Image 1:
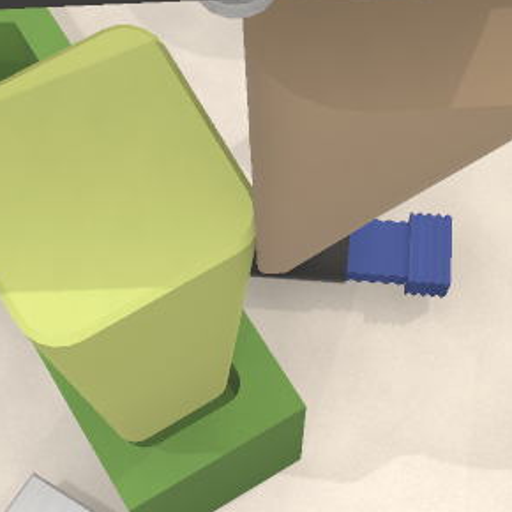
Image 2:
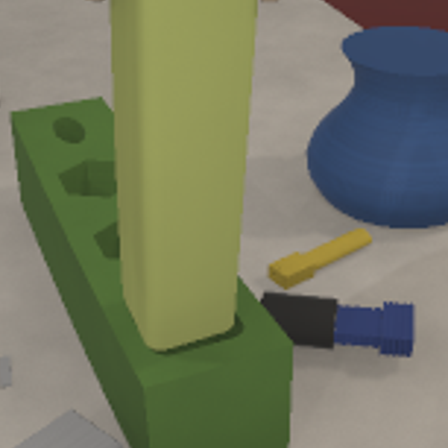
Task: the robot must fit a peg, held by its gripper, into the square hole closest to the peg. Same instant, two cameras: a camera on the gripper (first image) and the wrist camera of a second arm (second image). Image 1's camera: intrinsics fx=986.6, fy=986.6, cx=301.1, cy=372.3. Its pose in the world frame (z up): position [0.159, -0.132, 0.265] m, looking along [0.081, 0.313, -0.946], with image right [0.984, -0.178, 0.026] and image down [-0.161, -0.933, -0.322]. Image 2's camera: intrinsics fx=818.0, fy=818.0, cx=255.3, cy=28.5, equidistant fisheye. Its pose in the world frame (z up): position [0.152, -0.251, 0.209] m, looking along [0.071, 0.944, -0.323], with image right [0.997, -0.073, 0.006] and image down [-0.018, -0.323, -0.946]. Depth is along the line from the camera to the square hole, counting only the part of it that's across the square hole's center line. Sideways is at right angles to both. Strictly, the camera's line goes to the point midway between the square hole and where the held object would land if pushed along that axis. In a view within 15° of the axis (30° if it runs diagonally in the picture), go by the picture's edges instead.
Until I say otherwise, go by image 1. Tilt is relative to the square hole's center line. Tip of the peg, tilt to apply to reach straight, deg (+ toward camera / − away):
11°
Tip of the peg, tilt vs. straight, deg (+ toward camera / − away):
-11°
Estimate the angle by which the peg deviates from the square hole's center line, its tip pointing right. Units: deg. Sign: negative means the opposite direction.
-1
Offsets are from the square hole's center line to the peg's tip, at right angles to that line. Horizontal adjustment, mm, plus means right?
2.0 mm
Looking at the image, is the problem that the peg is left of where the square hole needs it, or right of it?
It's left of it.
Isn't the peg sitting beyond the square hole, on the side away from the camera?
Yes
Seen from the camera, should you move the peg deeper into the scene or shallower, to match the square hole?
Shallower
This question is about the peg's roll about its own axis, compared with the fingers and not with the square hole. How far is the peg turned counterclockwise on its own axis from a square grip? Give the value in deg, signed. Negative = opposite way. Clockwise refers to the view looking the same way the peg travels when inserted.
28
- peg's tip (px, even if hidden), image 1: (150, 365)
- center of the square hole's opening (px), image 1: (161, 370)
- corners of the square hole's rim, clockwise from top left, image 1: (74, 350), (185, 289), (249, 390), (136, 456)
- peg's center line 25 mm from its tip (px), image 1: (144, 346)
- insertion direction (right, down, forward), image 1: [-0.03, 0.32, 0.95]
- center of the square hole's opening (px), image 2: (185, 317)
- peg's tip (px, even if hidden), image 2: (177, 308)
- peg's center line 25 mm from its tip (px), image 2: (178, 251)
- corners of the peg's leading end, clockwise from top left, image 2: (122, 290), (201, 268), (235, 327), (152, 352)
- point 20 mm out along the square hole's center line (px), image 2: (182, 264)
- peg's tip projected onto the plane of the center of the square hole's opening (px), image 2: (178, 316)
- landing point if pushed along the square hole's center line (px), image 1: (152, 370)
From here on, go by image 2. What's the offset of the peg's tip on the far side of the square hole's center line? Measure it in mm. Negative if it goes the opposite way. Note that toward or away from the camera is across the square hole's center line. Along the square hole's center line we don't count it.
0.6
